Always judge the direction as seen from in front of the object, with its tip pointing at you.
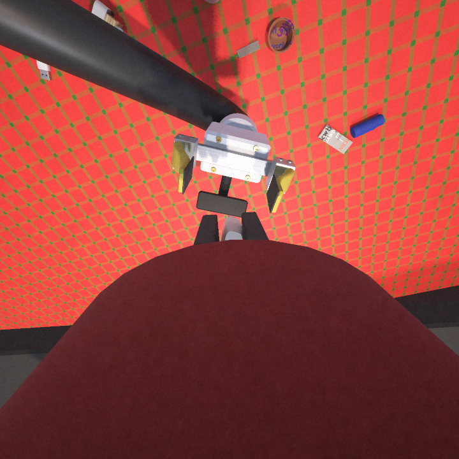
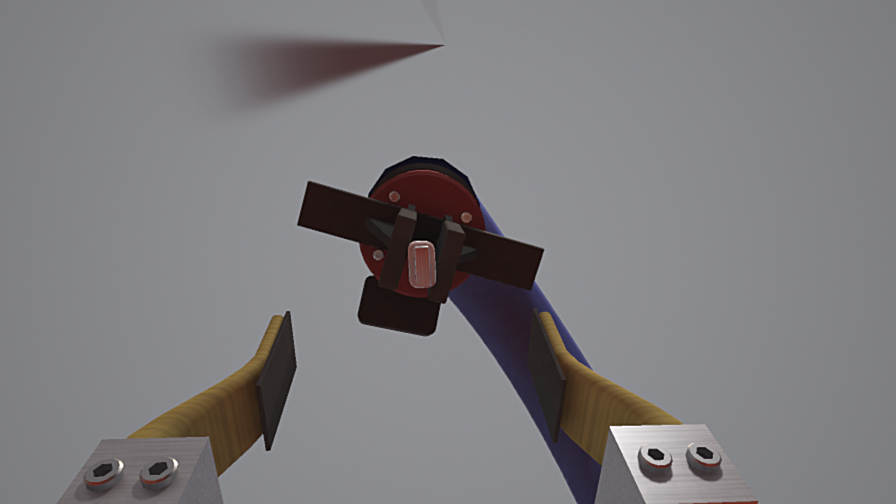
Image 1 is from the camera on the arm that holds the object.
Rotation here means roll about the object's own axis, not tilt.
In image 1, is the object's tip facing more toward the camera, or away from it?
away
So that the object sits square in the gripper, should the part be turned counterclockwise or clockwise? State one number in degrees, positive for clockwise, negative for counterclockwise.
19
